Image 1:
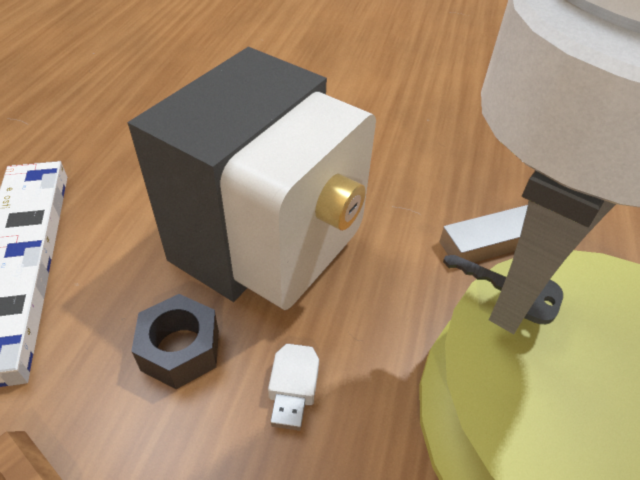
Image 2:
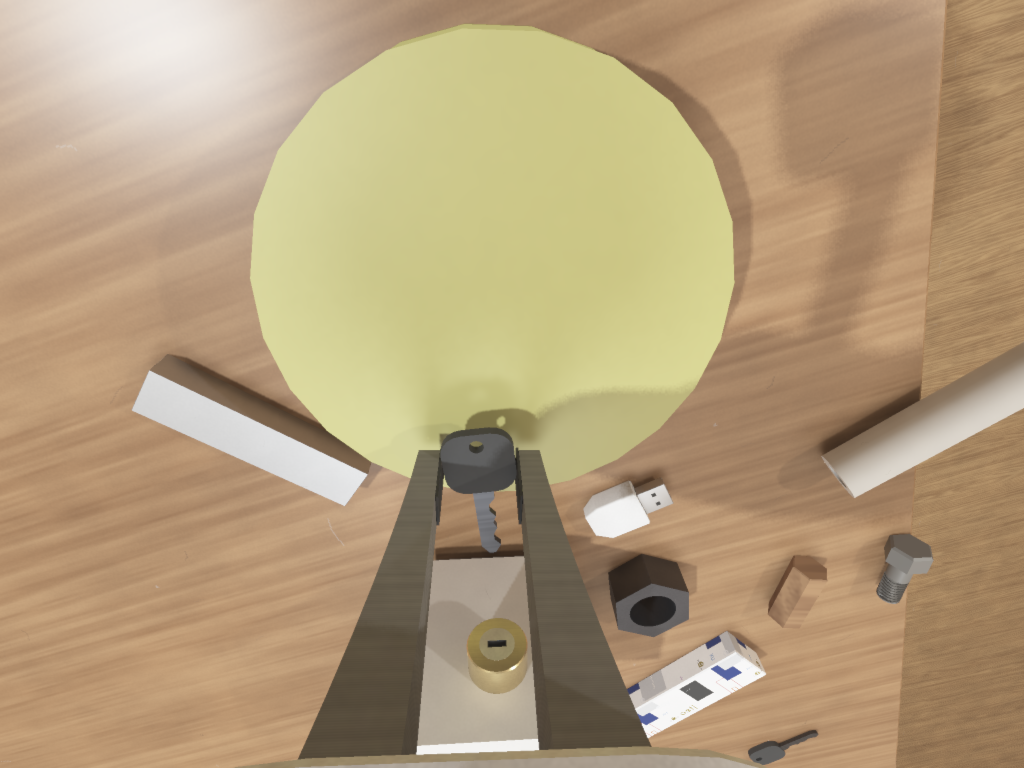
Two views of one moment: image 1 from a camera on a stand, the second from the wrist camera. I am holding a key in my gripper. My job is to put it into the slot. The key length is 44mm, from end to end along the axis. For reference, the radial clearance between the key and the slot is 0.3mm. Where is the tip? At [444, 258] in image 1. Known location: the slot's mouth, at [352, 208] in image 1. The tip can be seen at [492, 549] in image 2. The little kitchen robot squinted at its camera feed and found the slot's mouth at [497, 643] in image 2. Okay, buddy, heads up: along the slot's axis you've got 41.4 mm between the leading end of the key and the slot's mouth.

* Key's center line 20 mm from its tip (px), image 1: [494, 280]
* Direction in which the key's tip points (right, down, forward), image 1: [-0.87, -0.39, 0.31]
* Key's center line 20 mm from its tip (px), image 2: [485, 500]
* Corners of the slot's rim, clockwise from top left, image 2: [487, 640], [506, 639], [506, 646], [487, 647]
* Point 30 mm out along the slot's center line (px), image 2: [494, 583]
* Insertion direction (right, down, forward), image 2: [0.01, 0.87, 0.50]
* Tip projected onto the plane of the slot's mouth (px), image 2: [496, 636]
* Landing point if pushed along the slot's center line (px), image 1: [352, 213]

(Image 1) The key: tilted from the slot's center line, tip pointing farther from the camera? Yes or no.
No

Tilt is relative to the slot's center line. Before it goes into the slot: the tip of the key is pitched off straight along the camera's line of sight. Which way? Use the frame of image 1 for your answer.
Toward the lens

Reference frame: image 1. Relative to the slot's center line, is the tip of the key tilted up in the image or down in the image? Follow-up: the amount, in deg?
3° down

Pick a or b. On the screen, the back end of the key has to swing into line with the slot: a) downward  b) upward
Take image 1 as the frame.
a

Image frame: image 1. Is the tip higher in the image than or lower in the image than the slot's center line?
Lower

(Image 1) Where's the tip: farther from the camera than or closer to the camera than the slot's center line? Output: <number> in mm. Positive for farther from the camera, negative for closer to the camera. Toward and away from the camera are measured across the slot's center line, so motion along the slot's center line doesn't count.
2.2

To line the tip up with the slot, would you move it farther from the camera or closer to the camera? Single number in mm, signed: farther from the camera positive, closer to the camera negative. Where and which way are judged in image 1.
-2.2
